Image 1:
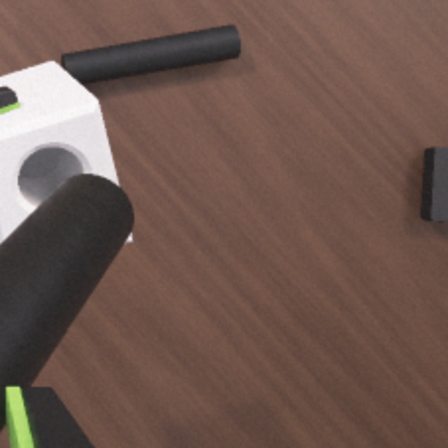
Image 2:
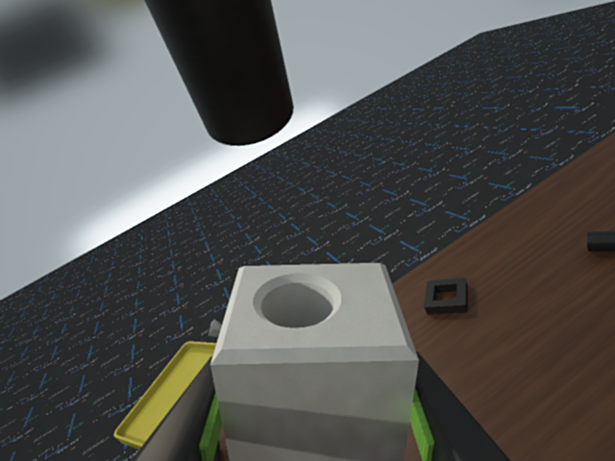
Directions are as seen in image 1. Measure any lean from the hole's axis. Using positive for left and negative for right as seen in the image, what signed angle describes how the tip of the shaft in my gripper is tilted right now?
-29.8°
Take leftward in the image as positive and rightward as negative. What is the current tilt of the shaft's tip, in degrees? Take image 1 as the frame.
-29.8°
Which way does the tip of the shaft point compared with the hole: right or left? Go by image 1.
Right
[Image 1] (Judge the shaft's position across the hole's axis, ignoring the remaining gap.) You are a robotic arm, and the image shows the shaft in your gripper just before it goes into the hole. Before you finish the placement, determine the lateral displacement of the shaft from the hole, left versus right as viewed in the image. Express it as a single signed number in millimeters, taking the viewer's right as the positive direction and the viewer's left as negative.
-1.1 mm
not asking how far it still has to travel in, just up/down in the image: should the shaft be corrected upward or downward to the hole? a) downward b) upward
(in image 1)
a
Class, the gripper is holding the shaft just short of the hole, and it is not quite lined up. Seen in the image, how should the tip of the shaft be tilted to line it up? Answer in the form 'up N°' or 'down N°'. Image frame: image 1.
down 1.6°
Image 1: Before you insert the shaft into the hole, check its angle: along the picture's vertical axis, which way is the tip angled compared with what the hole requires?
Up
